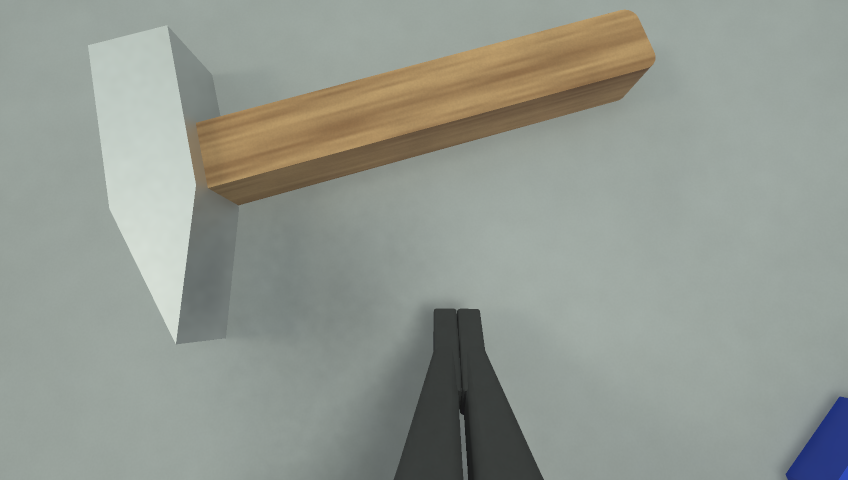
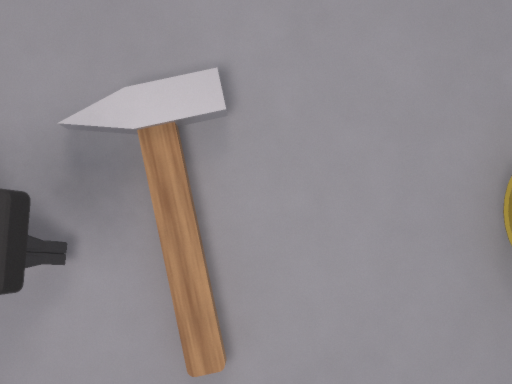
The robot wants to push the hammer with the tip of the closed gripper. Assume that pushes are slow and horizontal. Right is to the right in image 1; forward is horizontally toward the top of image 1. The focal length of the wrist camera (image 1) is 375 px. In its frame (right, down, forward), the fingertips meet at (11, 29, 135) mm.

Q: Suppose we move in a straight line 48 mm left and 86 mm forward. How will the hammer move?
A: It slides, and turns counterclockwise by about 25° (seen from above).
